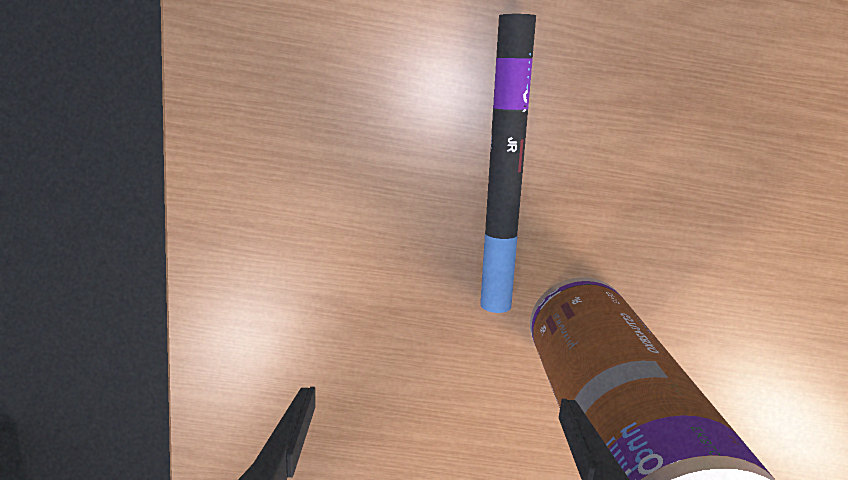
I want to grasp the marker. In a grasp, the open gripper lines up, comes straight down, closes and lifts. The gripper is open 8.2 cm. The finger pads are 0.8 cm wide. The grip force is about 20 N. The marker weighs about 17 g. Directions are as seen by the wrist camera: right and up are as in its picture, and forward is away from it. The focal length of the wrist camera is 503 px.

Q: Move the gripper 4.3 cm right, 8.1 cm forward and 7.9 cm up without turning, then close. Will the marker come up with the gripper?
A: Yes.
